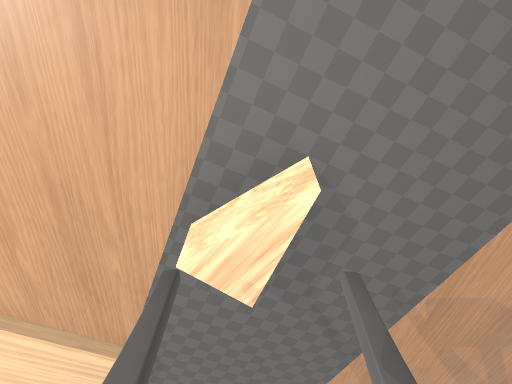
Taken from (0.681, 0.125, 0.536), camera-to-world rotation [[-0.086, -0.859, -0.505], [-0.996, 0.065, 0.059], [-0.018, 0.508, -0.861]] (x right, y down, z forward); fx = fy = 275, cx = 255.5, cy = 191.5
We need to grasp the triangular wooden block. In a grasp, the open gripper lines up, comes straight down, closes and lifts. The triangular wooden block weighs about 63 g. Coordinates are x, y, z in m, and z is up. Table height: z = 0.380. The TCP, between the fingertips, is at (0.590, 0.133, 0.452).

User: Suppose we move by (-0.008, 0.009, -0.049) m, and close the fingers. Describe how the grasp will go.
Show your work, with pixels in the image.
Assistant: Open fingertips: (188, 223) and (305, 224)
Their height above the table: 0.023 m
Way in: clear.
The fingers overlap it by 0.018 m from their tips.
Width at the pads: 0.042 m
Once gripped, the pads press on it about 20° from head-on.
Weight: about 63 g
Center of mass: (247, 237), 0.013 m horizontally from the middle of where it's gripped
The pads can hold that.
Answer: It's held firmly, and lifts cleanly.

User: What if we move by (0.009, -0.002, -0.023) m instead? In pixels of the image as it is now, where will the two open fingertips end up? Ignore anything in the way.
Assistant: (191, 225) and (335, 226)

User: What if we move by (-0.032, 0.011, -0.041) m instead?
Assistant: (191, 261) and (303, 262)

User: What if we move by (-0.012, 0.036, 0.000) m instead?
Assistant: (108, 296) and (259, 298)

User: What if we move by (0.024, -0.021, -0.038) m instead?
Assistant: (228, 181) and (367, 182)

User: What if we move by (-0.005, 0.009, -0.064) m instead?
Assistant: (192, 204) and (301, 205)

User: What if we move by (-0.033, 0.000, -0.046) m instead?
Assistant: (209, 255) and (319, 256)

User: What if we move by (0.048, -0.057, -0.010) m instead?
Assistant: (309, 153) and (504, 154)

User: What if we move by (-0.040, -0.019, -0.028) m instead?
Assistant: (238, 285) and (357, 286)
